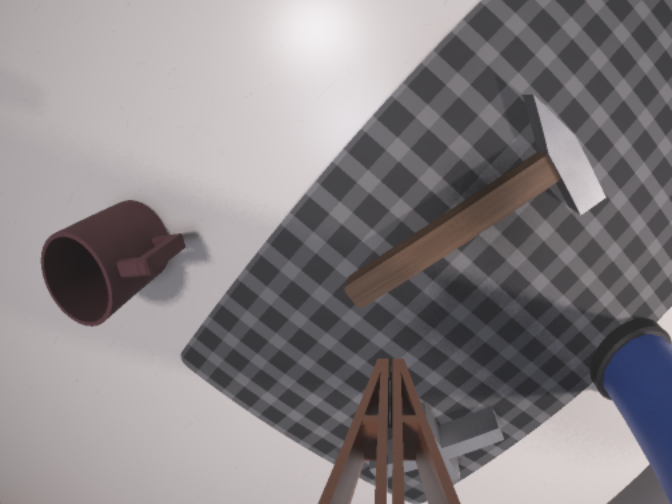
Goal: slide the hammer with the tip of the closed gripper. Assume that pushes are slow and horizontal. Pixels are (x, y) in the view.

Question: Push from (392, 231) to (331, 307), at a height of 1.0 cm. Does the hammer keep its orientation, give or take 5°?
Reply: Yes.
